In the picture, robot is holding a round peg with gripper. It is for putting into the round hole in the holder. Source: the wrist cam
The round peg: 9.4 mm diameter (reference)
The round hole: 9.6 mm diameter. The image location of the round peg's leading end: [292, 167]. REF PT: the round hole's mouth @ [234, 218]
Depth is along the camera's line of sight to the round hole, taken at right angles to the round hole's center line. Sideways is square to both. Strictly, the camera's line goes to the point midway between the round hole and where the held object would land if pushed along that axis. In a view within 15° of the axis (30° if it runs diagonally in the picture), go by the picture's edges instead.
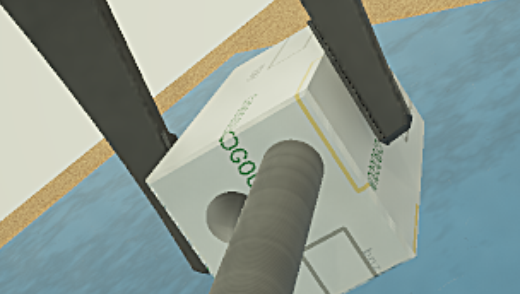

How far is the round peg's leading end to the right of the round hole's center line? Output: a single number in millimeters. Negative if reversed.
4.9
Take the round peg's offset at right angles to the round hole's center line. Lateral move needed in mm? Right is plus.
-4.9 mm
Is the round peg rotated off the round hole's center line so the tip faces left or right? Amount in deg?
2.6 degrees left
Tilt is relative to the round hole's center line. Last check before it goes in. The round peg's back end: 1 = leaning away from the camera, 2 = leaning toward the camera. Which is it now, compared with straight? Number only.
1
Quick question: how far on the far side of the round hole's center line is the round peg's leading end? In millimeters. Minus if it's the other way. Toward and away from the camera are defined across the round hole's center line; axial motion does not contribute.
-17.7
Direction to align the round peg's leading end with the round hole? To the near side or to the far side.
far side
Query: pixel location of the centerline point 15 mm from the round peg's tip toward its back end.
[274, 223]
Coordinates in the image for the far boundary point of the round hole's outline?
[223, 241]
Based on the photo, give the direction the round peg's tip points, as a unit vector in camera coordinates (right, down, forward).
[0.06, -0.34, 0.94]
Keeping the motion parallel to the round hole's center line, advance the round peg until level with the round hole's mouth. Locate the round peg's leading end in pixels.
[304, 140]
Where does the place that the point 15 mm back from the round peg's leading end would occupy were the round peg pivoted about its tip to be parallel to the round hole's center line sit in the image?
[274, 213]
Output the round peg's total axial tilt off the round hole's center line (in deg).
6.2
